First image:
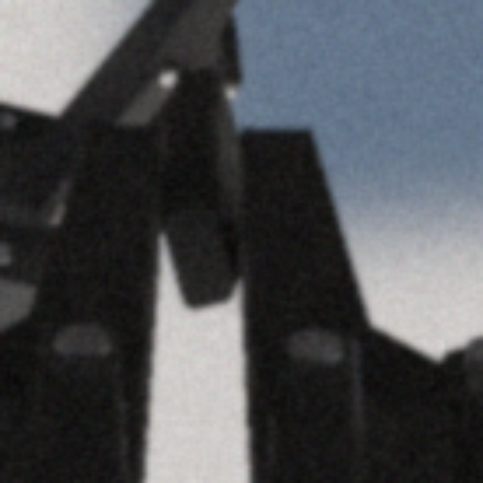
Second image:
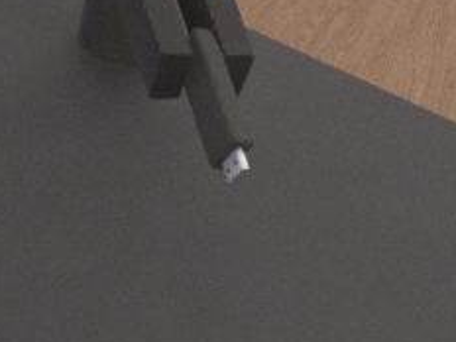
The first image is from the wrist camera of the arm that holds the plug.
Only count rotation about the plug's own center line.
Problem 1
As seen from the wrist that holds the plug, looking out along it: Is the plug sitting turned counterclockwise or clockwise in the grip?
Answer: counterclockwise
